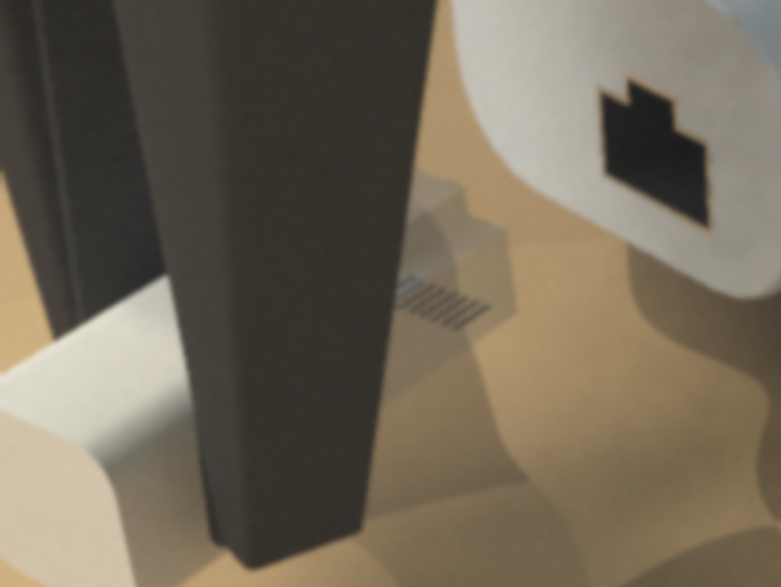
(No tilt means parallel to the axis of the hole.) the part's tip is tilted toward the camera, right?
no
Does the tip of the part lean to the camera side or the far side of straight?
It leans to the far side, by 8°.
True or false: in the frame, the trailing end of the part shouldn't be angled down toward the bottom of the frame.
True
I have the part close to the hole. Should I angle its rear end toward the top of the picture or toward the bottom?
Top
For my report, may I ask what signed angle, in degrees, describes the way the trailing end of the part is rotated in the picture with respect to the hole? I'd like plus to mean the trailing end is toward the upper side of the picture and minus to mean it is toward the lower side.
-8°
